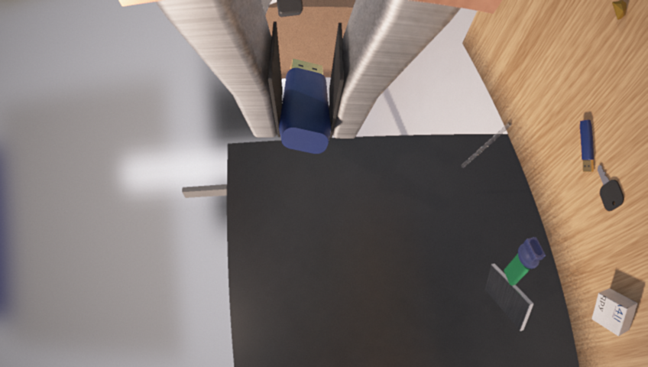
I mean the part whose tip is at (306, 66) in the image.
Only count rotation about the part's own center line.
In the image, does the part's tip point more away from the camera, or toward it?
away
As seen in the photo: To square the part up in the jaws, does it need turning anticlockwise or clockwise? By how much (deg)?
anticlockwise, 14°
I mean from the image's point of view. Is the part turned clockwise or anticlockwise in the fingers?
clockwise
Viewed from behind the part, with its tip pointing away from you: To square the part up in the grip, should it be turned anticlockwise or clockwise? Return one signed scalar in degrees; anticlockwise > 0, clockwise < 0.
14
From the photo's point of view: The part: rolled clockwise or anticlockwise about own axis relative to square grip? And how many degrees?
clockwise, 14°
